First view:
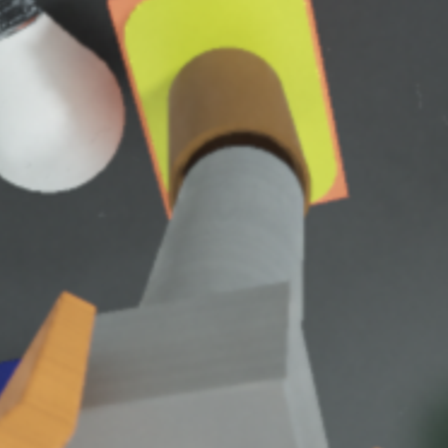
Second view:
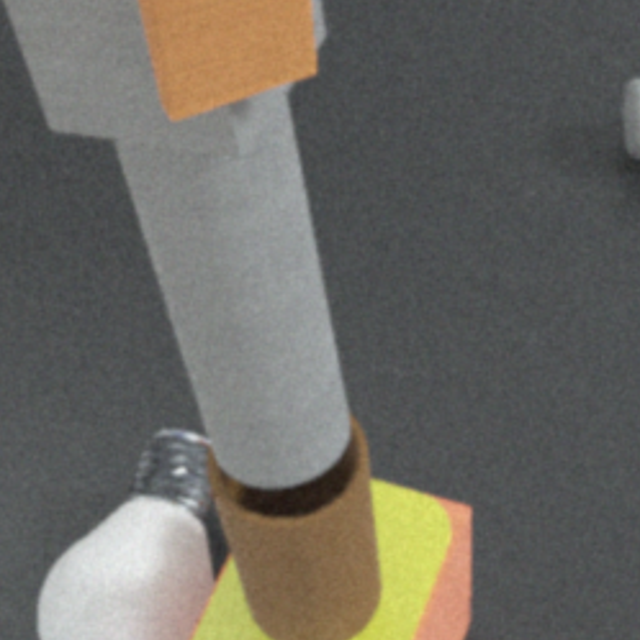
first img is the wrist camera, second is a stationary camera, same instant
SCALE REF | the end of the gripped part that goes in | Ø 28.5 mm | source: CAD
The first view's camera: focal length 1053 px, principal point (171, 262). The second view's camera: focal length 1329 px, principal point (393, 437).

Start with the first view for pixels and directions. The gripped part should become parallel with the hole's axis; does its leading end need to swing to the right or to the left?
Left

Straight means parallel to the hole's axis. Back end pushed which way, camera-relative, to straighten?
Away from the camera.

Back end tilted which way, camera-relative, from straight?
Toward the camera.
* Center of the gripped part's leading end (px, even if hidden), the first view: (241, 204)
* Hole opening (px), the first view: (239, 191)
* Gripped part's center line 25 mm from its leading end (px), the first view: (233, 245)
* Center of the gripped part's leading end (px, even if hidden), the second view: (282, 438)
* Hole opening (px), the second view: (286, 457)
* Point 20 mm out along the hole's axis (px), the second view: (275, 403)
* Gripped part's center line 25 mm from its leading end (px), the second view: (260, 354)
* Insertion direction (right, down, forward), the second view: [0.04, 0.55, 0.84]
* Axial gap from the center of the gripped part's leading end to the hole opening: 7.1 mm
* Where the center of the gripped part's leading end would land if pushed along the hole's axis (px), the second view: (286, 457)
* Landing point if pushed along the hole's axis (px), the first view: (239, 192)
